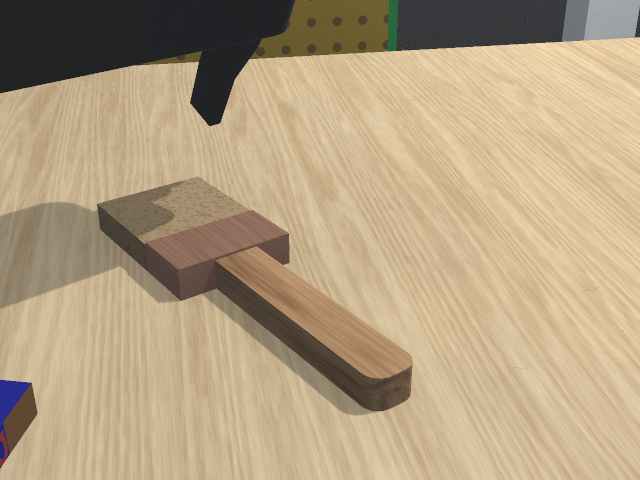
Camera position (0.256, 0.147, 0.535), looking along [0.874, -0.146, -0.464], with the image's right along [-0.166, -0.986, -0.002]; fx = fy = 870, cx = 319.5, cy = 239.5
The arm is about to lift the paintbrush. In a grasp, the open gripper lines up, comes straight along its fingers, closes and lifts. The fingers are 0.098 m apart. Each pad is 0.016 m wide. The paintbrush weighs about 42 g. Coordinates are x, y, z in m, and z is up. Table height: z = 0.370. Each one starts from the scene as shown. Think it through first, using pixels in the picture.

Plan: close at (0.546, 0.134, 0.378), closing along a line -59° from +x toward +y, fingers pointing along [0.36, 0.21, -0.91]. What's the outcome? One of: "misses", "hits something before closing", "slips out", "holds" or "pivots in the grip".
Open fingertips: (111, 299) and (326, 218)
Their height above the table: 0.008 m
Way in: clear.
The fingers overlap it by 0.008 m from their tips.
Width at the pads: 0.048 m
Once gripped, the pads press on it head-on.
Weight: about 42 g
Center of mass: (229, 261)
The pads can hold that.
Answer: holds

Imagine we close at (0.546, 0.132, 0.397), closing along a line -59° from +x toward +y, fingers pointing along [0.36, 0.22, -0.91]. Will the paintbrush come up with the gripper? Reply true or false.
Open fingertips: (110, 252) and (329, 175)
Their height above the table: 0.027 m
Way in: clear.
Between the pads: nothing. They close 0.011 m short of it.
Answer: false

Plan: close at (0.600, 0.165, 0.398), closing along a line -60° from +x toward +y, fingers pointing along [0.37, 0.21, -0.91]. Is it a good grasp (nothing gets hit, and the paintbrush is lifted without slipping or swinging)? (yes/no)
Open fingertips: (26, 187) and (238, 130)
Their height above the table: 0.028 m
Way in: clear.
Between the pads: nothing. They close 0.014 m short of it.
Answer: no

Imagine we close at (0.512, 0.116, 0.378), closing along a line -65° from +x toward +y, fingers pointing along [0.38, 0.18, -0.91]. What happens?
Open fingertips: (157, 343) and (397, 258)
Their height above the table: 0.008 m
Way in: clear.
The fingers overlap it by 0.008 m from their tips.
Width at the pads: 0.018 m
Once gripped, the pads press on it head-on.
Weight: about 42 g
Center of mass: (229, 261)
The pads can hold that.
Answer: It's held firmly, and lifts cleanly.
